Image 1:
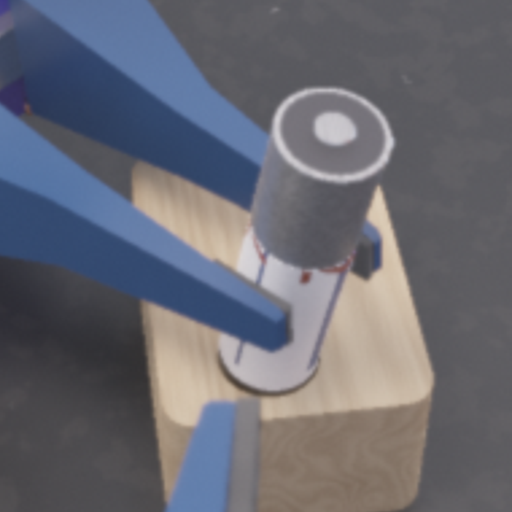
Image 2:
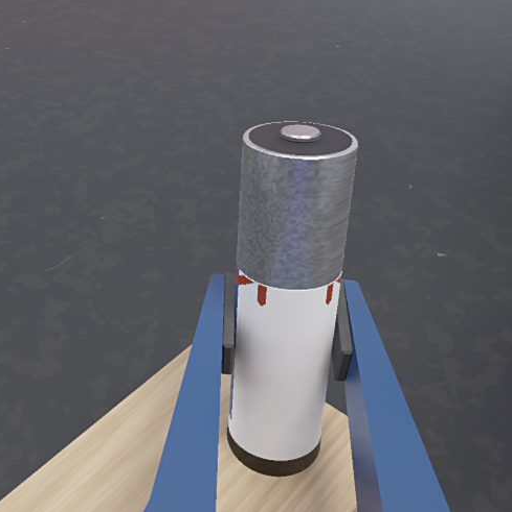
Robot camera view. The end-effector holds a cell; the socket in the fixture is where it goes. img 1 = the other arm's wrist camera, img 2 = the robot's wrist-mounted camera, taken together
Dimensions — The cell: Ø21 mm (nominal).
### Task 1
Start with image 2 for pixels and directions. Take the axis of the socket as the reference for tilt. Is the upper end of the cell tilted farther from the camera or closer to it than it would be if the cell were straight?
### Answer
farther

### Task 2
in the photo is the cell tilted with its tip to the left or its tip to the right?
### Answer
right

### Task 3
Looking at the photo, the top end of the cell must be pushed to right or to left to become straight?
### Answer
right
